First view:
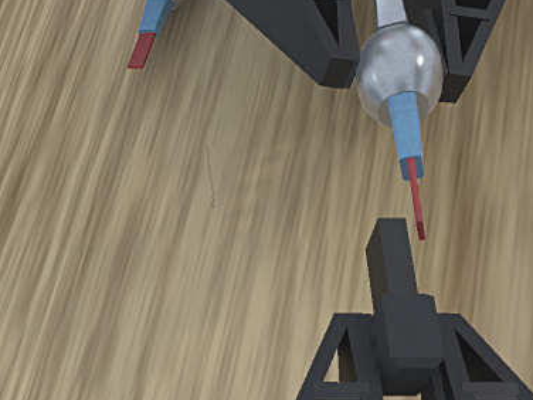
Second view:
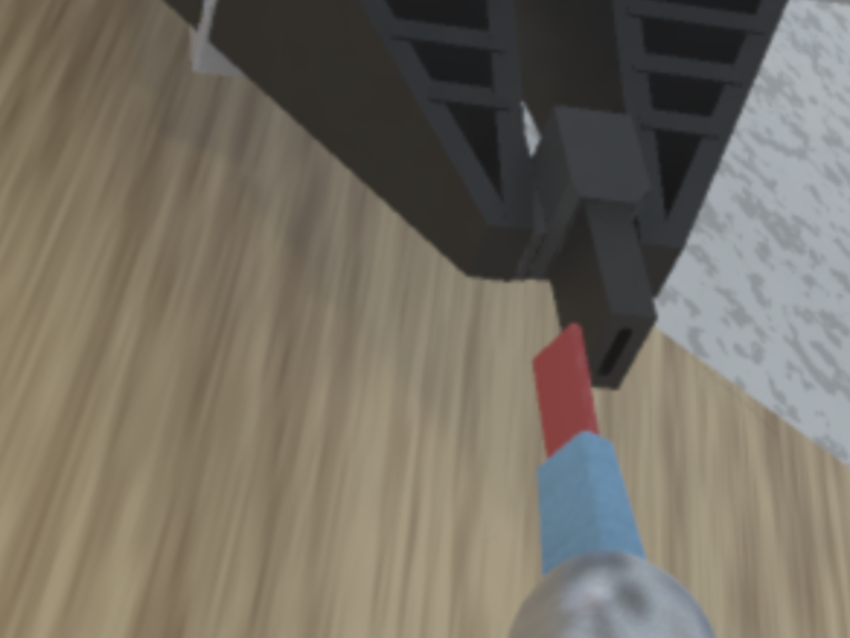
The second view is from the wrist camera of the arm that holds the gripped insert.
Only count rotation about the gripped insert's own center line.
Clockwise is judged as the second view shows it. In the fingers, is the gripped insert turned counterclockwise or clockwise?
Clockwise
